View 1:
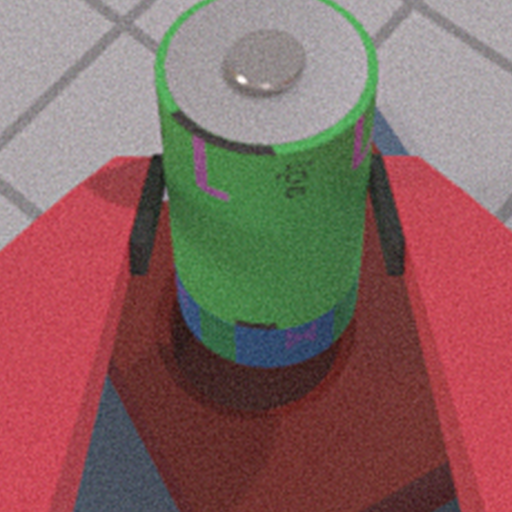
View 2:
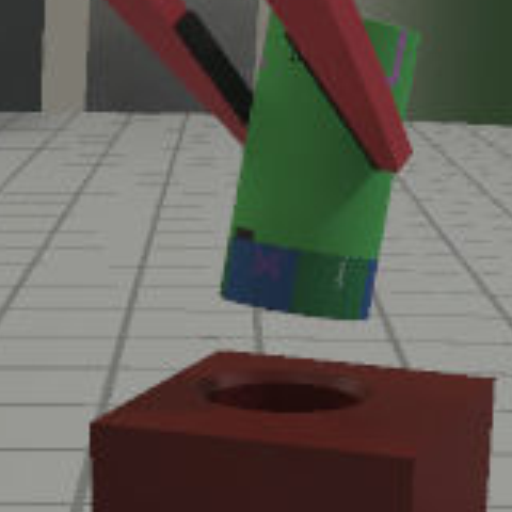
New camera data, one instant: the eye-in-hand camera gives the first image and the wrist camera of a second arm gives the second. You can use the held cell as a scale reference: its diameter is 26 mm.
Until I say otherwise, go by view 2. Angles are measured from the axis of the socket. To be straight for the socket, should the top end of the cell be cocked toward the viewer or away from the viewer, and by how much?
Toward the viewer, 7°

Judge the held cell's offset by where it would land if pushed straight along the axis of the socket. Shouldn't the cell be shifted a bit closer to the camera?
No

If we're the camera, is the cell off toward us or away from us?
toward us

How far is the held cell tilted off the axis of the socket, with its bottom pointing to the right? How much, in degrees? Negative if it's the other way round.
-7

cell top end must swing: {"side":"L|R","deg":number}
{"side":"L","deg":7}

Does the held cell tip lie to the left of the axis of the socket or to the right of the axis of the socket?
right

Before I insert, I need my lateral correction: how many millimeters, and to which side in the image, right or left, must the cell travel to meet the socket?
1 mm, left
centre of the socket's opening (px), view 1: (255, 321)
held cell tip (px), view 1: (267, 288)
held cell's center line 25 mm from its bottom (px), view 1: (267, 188)
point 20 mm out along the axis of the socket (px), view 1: (254, 273)
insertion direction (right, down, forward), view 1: [0.00, 0.45, 0.89]
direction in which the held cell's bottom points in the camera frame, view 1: [0.00, 0.60, 0.80]
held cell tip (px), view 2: (293, 308)
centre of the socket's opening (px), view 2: (284, 389)
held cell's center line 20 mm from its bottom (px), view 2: (313, 193)
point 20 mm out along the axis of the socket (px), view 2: (288, 276)
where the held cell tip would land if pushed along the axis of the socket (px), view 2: (290, 392)
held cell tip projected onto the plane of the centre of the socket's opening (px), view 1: (267, 322)
